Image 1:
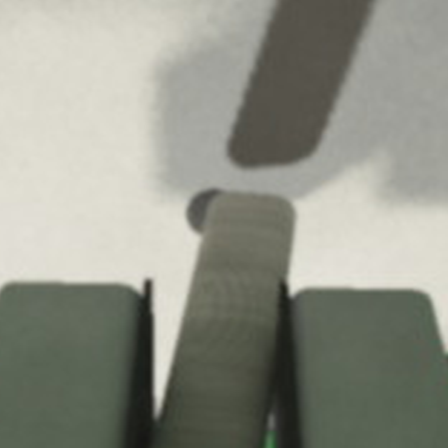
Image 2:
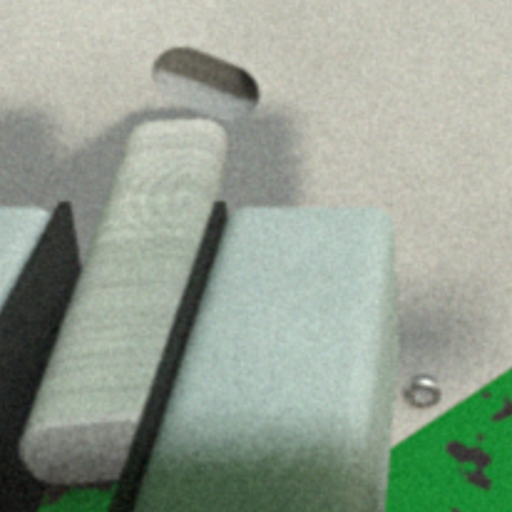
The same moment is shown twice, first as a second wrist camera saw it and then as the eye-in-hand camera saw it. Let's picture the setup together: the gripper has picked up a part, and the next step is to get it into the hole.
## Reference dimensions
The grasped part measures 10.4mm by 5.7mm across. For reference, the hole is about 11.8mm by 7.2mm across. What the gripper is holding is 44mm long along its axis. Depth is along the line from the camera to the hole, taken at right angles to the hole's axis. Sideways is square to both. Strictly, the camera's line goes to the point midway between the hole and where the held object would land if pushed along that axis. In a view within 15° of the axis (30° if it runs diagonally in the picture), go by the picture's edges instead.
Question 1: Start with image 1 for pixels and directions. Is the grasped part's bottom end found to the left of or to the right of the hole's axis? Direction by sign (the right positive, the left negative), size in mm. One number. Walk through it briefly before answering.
Tip at [252, 211], hole at [232, 222]
Gap along the axis ≈ 4.6 mm
Pushed straight in, it lands at [252, 191]
Its miss has a component of 20.6 px to the right
Scale that way ≈ 8.32 px/mm
Offset = 20.6 / 8.32 = 2.5 mm
Answer: 2.5
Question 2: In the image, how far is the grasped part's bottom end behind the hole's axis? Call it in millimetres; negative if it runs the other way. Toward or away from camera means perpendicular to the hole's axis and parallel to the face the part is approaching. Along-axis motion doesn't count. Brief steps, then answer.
Image 1: tip at [252, 211], hole at [232, 222]
Image 2: tip at [178, 142], hole at [206, 84]
Let g be the gap along the axis, d the offset away from image 1's camera, and s the offset to the right in image 1
s ≈ 2.5 mm
In image 1 it looks -1.3 mm out along the axis: 0.52 g + 0.85 d - 0.02 s = -1.3
In image 2 it looks 6.6 mm out along the axis: 0.56 g - 0.74 d + 0.38 s = 6.6
Solving: g = 4.5 mm, d = -4.2 mm
Answer: -4.2
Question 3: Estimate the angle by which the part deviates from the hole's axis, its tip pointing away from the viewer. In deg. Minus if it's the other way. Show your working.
If it were straight, the part would be seen about 31° from end-on
It's seen about 37° from end-on
Its back end leans 37 - 31 = 6° away from the viewer, so its tip points toward the viewer
Answer: -6
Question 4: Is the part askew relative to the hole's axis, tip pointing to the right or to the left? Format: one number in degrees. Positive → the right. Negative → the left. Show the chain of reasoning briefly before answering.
Tip at [252, 211]
30 mm back along its center line: [218, 395]
If it were straight, that would be at [257, 374]
The difference has a component of 39.9 px to the left
At about 10.61 px/mm, that's 39.9 / 10.61 = 3.8 mm
Its back end leans asin(3.8 / 30) = 7° that way, so its tip points to the right
Answer: 7
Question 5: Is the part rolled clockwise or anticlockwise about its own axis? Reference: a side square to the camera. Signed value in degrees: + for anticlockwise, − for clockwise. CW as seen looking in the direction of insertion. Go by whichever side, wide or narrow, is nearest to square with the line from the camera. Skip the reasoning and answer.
7
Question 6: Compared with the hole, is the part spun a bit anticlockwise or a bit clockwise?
anticlockwise
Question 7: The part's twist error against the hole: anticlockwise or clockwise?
The twist error is anticlockwise.
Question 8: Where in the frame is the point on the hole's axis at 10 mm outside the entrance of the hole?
[232, 267]
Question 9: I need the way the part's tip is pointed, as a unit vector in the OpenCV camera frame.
[0.11, -0.63, 0.77]
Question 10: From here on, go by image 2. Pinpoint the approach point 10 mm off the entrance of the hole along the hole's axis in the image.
[183, 136]
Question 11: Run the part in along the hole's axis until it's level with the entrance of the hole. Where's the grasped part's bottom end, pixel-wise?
[188, 118]
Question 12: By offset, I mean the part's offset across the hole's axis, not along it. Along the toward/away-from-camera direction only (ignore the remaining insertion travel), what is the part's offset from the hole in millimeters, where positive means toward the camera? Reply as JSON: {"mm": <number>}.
{"mm": -4.9}
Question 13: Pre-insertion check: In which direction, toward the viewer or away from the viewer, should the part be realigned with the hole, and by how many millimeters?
Toward the viewer, 4.9 mm
